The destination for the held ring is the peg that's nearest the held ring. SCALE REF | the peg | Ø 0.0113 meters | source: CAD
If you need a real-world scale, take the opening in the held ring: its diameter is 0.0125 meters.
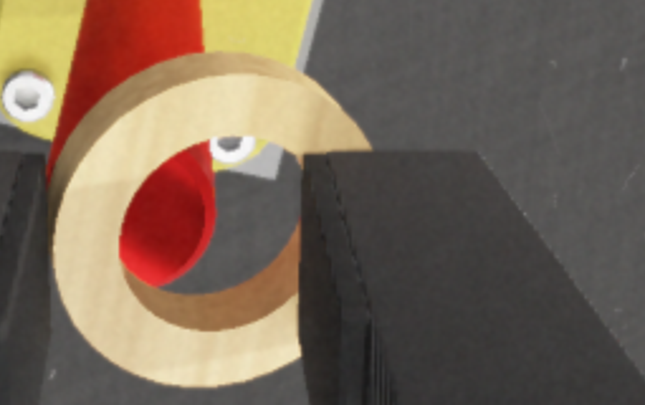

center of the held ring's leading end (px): (206, 203)
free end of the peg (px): (126, 217)
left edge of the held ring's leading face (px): (44, 218)
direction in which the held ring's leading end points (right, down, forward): [-0.23, -0.28, 0.93]
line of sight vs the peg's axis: 27°
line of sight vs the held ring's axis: 30°
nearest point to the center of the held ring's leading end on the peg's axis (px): (125, 234)
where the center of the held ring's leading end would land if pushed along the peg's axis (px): (205, 186)
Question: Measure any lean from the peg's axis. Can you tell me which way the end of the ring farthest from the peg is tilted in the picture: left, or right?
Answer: Right
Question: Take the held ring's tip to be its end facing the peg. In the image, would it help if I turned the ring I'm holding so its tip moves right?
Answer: Yes
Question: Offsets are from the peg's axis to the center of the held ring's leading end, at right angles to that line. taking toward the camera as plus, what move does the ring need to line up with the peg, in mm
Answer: -2.2 mm
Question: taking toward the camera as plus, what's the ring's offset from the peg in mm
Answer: +2.2 mm
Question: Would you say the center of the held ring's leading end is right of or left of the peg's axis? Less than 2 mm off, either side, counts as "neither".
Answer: right
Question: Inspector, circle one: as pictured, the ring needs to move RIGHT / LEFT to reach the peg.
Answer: Left
